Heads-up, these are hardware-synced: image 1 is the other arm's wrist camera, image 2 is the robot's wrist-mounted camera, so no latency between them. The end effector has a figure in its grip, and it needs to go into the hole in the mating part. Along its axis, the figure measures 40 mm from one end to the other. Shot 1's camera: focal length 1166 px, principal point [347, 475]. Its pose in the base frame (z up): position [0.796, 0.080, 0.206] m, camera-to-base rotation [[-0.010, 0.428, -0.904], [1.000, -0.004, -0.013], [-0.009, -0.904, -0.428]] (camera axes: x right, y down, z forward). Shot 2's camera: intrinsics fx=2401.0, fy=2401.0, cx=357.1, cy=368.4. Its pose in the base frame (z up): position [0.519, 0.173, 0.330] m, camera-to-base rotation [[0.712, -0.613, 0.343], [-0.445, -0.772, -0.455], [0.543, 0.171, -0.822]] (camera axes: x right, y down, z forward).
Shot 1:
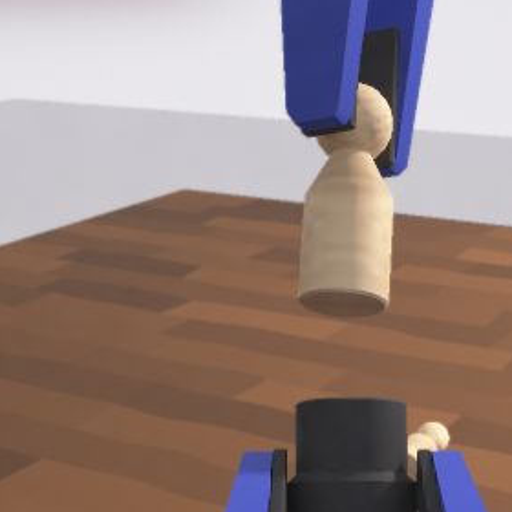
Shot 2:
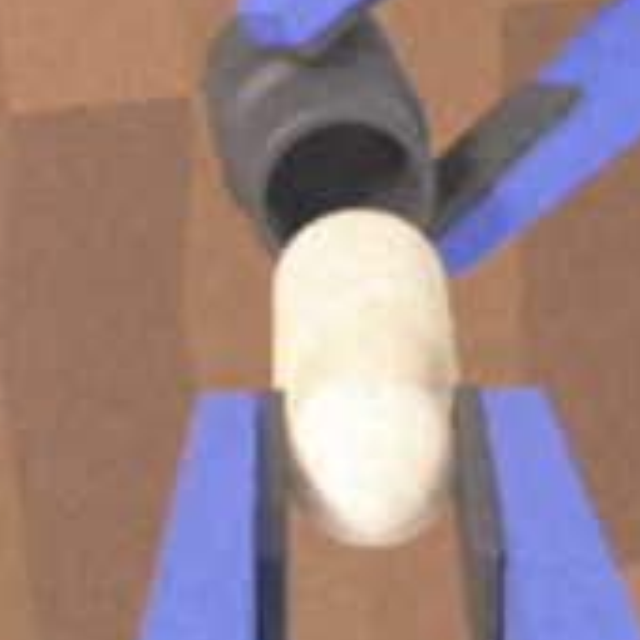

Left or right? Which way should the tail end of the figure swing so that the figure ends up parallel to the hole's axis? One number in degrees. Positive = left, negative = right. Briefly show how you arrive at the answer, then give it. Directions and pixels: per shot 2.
Leading end at [359, 287]
30 mm back along its center line: [369, 439]
If it were straight, that would be at [415, 436]
The difference has a component of 43.5 px left
At about 12.22 px/mm, that's 43.5 / 12.22 = 3.6 mm
Its tail end leans asin(3.6 / 30) = 7° that way, so its leading end points right
Answer: -7

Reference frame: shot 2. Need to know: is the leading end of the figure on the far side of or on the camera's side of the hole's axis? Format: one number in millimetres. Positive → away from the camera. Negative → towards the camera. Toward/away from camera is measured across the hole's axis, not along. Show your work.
Shot 2: leading end at [359, 287], hole at [343, 197]
Shot 1: leading end at [343, 305], hole at [351, 403]
Let g be the gap along the axis, d the offset away from shot 2's camera, and s the offset to the right in shot 2
s ≈ -1.6 mm
In shot 2 it looks 8.4 mm out along the axis: 0.4 g + 0.92 d + 0.01 s = 8.4
In shot 1 it looks 17.0 mm out along the axis: 0.99 g - 0.01 d + 0.1 s = 17.0
Solving: g = 17.3 mm, d = 1.6 mm
Answer: 1.6

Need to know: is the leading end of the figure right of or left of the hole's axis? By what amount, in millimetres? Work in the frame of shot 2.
1.6 mm left

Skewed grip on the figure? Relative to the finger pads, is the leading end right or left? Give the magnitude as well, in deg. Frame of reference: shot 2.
0°
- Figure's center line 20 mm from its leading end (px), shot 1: [349, 195]
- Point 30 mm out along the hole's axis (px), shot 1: [350, 229]
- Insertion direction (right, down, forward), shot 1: [0.00, 1.00, -0.04]
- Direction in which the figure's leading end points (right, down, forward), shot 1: [-0.05, 0.99, -0.15]
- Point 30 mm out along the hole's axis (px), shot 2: [393, 324]
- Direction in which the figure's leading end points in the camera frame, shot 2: [-0.03, -0.44, 0.90]
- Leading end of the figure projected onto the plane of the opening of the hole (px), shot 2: [333, 217]
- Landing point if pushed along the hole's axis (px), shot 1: [343, 404]

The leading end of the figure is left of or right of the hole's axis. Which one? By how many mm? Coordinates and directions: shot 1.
1.4 mm left

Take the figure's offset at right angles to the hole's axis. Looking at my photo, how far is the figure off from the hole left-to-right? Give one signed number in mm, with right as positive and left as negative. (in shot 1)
-1.4 mm
